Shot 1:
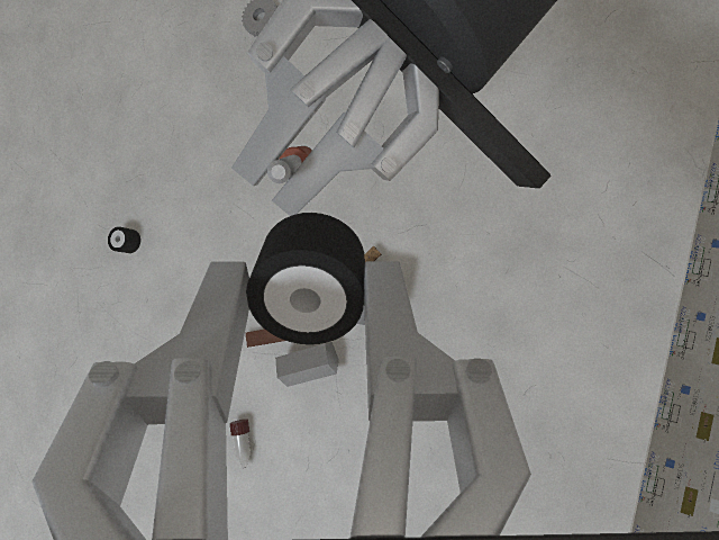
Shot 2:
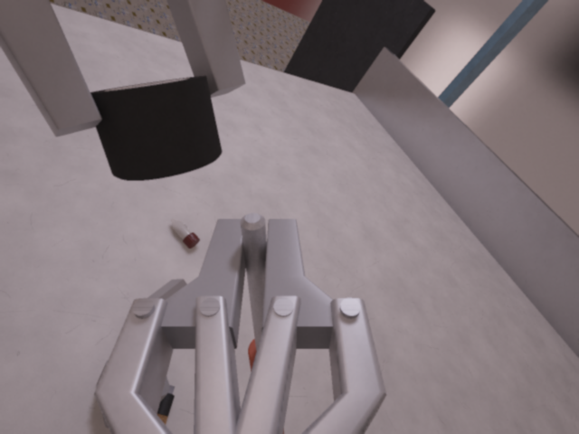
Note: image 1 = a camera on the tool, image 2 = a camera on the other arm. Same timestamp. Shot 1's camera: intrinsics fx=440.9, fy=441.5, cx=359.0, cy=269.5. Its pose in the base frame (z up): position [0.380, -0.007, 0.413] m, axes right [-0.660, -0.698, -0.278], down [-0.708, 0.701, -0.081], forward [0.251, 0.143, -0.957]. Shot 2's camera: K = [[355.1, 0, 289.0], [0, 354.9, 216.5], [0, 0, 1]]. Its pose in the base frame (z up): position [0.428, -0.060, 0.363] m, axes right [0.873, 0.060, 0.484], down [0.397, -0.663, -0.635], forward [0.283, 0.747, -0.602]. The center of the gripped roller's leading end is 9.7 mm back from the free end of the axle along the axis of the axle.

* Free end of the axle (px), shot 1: (278, 172)
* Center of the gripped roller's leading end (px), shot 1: (314, 257)
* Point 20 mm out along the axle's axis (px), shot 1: (270, 177)
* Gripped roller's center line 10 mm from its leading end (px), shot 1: (309, 277)
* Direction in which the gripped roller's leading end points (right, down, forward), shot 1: [0.02, -0.55, 0.84]
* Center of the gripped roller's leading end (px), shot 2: (169, 163)
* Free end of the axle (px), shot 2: (252, 217)
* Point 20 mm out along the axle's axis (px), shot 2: (246, 150)
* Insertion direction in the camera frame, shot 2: [0.00, 0.75, 0.66]
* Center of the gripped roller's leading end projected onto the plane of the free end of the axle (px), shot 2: (177, 192)
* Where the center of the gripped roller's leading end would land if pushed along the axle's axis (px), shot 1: (314, 249)

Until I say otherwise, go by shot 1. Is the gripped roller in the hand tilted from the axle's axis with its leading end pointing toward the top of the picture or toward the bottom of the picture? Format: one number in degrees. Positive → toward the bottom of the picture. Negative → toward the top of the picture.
-17

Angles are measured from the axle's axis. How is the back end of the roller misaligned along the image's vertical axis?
Tilted down

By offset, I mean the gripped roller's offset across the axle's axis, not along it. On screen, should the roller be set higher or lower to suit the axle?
higher

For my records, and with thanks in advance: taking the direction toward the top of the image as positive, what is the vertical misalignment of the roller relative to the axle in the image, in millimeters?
-22.4 mm

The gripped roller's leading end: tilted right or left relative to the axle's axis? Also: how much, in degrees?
5° right

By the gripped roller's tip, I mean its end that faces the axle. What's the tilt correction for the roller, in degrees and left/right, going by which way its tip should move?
5° left

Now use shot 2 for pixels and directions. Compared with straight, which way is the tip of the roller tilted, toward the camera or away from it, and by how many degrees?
Toward the camera, 18°

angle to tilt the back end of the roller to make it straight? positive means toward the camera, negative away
+18°
